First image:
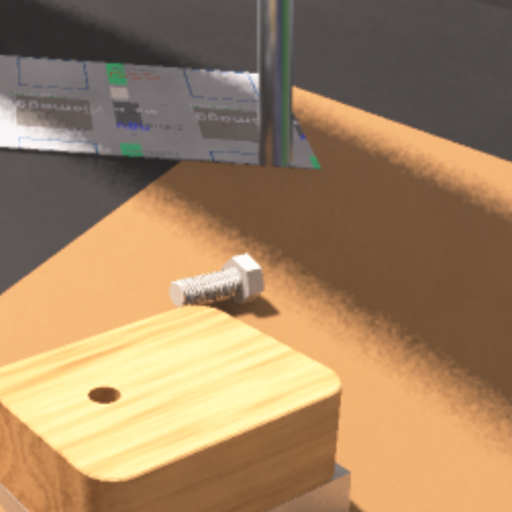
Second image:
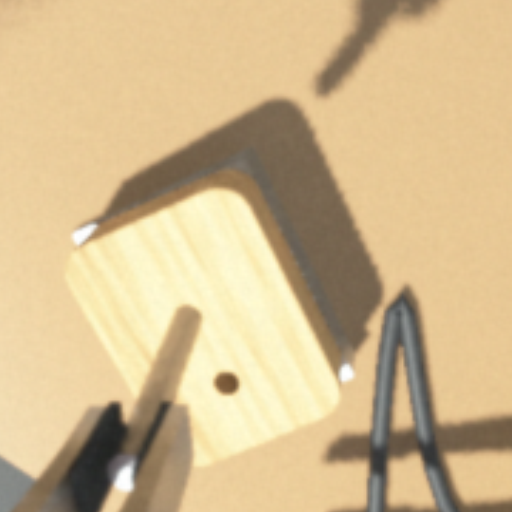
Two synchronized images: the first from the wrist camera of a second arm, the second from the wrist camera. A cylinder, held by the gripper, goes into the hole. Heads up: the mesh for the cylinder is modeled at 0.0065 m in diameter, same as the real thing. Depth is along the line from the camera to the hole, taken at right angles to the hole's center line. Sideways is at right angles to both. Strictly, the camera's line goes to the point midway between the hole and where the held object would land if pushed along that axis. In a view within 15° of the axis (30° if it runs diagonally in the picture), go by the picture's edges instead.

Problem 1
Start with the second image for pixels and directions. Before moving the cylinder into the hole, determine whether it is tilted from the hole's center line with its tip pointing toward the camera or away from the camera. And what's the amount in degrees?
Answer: Toward, 3 degrees
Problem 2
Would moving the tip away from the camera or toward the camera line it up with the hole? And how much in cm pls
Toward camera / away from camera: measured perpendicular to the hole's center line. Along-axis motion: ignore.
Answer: Away, 3.27 cm
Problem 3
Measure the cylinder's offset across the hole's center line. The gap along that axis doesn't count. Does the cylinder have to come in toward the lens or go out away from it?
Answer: out
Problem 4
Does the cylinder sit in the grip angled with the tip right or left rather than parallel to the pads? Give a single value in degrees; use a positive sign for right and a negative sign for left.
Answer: -2
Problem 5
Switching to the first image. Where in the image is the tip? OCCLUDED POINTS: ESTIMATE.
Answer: (275, 161)
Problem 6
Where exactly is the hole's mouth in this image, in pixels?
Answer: (104, 395)
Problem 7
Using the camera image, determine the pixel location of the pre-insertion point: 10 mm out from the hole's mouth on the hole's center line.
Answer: (103, 354)
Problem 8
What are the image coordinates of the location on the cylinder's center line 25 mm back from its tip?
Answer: (275, 36)
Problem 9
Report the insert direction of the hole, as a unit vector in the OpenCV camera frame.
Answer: [0.05, 0.92, 0.38]
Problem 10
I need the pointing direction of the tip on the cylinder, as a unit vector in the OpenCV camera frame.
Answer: [0.10, 0.92, 0.38]
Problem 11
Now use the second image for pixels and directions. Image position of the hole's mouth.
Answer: (226, 383)
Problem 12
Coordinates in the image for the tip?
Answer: (187, 318)
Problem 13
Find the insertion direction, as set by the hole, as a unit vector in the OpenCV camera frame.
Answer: [-0.07, -0.44, 0.90]
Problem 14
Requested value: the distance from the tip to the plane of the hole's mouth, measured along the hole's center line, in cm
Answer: 5.00 cm
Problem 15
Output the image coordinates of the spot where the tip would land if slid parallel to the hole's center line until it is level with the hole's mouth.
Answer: (217, 253)
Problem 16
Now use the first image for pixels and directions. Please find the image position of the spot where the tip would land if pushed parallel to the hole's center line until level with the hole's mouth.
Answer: (263, 378)
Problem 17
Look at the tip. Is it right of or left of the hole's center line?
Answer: Right
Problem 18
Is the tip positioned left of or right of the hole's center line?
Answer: Right
